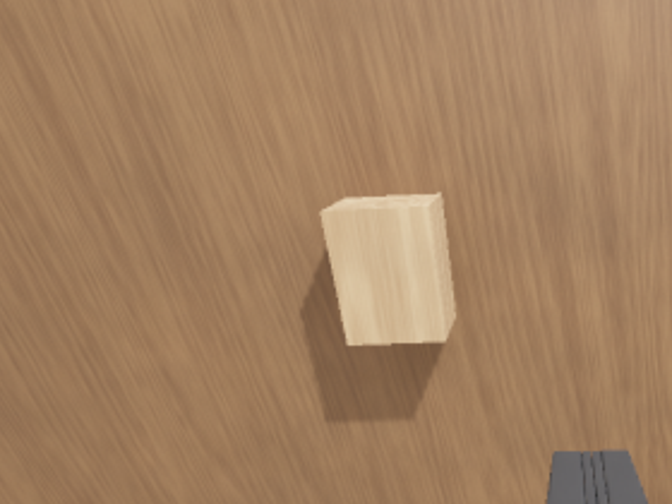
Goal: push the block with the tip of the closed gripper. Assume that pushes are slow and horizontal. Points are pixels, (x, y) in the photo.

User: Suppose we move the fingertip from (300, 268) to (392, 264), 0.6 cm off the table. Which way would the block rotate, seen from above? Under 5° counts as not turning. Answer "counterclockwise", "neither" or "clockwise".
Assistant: neither
